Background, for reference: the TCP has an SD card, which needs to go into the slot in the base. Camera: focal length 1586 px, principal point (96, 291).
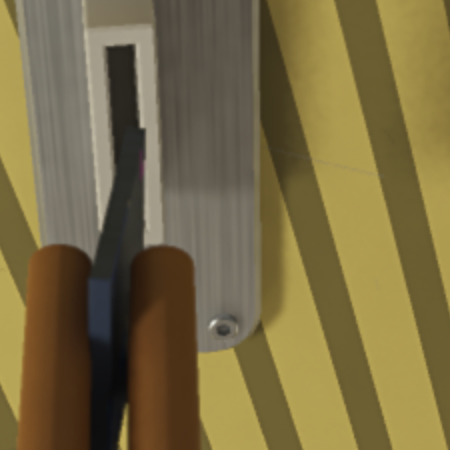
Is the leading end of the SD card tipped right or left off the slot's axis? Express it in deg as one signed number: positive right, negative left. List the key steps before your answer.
Leading end at (134, 225)
30 mm back along its center line: (102, 378)
If it were straight, that would be at (151, 398)
The difference has a component of 46.1 px left
At about 10.58 px/mm, that's 46.1 / 10.58 = 4.4 mm
Its rear end leans asin(4.4 / 30) = 8° that way, so its leading end points right
Answer: 8

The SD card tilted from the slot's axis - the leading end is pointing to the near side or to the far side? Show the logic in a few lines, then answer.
Leading end at (134, 225)
30 mm back along its center line: (102, 378)
If it were straight, that would be at (151, 398)
The difference has a component of 21.6 px to the near side
At about 8.23 px/mm, that's 21.6 / 8.23 = 2.6 mm
Its rear end leans asin(2.6 / 30) = 5° that way, so its leading end points to the far side
Answer: Far side

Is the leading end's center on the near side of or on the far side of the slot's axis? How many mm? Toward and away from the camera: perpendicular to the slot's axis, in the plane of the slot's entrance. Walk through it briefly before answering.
Leading end at (134, 225), slot at (127, 142)
Gap along the axis ≈ 17.2 mm
Pushed straight in, it lands at (127, 146)
Its miss has a component of 4.4 px to the far side
Scale that way ≈ 7.29 px/mm
Offset = 4.4 / 7.29 = 0.6 mm
Answer: Far side, 0.6 mm

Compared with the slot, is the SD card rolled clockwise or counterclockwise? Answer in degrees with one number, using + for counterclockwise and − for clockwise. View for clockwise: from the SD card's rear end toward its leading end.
-4
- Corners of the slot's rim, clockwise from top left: (106, 47), (135, 45), (146, 230), (119, 232)
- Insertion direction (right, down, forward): [-0.03, -0.58, 0.81]
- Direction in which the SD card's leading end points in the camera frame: [0.12, -0.51, 0.85]
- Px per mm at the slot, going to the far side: 7.3
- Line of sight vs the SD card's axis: 29°
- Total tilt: 10°
